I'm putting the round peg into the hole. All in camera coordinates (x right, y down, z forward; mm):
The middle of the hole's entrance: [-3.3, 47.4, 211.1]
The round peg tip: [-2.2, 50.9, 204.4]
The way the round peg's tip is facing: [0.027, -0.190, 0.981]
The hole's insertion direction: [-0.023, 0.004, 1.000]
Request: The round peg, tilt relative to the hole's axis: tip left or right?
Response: Right
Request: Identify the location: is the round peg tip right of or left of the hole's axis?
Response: Right
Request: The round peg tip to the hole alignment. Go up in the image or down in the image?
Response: Up
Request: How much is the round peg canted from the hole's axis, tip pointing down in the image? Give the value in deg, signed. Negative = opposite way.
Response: -11
